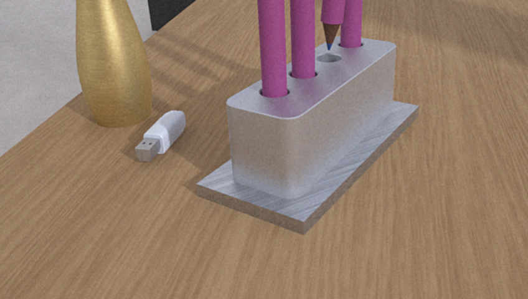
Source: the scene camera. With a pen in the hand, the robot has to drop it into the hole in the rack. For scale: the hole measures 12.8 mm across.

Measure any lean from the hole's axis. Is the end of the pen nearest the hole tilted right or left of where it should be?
left
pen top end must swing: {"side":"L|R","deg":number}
{"side":"L","deg":5.1}
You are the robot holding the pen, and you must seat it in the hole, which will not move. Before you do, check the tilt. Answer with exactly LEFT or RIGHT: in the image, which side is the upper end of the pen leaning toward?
RIGHT
